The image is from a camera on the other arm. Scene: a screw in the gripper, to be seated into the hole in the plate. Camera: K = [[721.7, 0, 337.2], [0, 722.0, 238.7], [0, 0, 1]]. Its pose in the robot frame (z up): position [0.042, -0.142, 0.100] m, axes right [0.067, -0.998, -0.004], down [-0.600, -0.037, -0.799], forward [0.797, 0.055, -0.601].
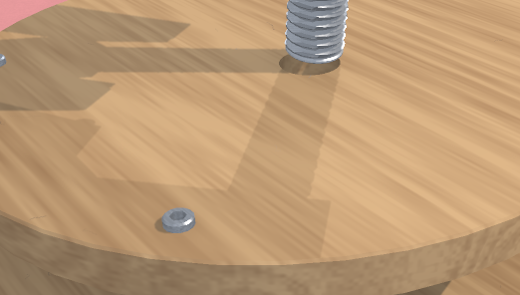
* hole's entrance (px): (309, 62)
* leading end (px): (314, 50)
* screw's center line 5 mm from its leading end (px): (315, 26)
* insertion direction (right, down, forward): [0.00, 0.80, 0.60]
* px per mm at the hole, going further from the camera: 2.0
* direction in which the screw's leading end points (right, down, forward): [-0.09, 0.74, 0.67]
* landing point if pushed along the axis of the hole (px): (314, 61)
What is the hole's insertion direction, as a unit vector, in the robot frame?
[0.00, 0.00, -1.00]
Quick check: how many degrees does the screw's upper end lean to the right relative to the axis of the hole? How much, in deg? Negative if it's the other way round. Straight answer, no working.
5.2
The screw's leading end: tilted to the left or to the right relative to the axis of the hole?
left
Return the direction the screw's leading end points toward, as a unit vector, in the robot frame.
[0.09, 0.10, -0.99]
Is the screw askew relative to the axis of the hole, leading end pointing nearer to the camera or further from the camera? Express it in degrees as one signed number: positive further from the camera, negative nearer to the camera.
5.5
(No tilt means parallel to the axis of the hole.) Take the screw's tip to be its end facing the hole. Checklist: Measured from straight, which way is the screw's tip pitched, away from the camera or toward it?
The tip is pitched 5.5° away from the camera.
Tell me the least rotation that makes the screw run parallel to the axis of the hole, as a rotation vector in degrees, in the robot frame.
[-6, 5, 0]
